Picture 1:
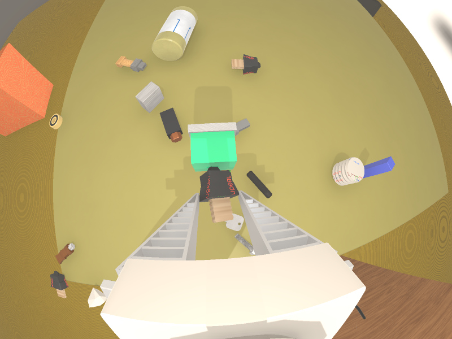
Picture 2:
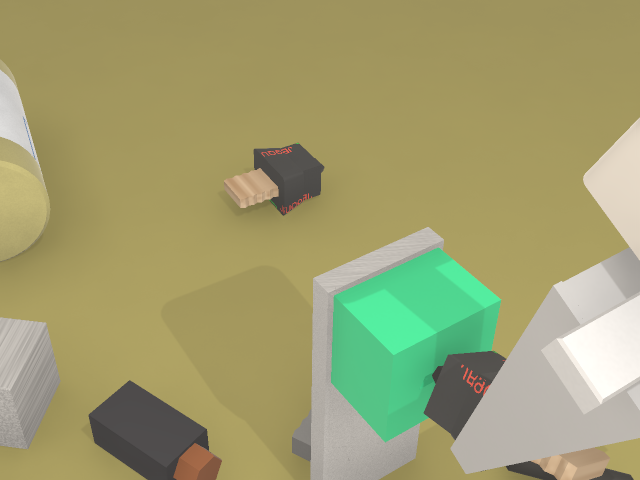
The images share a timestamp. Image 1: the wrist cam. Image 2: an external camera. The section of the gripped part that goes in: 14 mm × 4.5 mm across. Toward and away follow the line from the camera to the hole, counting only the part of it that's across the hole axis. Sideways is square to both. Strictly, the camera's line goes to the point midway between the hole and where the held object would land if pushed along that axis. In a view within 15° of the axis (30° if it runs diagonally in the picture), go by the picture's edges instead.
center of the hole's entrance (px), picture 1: (212, 166)
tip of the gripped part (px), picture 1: (213, 167)
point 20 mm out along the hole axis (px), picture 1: (213, 186)
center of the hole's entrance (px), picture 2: (438, 374)
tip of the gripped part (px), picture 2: (443, 369)
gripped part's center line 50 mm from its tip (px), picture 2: (578, 463)
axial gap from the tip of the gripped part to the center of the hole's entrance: 0.5 mm
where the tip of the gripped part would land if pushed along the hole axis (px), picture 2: (441, 368)
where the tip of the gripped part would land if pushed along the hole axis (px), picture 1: (213, 166)
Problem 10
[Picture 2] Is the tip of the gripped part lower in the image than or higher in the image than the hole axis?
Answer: higher
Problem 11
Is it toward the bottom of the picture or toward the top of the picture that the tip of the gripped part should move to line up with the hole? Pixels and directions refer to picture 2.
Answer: down
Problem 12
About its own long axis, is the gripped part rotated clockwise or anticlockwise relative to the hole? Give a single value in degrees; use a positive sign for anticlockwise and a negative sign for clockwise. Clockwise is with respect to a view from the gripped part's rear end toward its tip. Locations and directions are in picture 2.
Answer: -29.0
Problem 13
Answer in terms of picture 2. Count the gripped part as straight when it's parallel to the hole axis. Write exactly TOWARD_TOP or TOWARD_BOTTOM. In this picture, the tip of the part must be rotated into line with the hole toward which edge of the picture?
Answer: TOWARD_TOP
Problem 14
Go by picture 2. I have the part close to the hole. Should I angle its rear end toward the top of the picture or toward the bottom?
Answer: Bottom
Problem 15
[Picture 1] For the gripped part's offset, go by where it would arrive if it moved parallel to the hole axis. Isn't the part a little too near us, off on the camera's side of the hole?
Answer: Yes
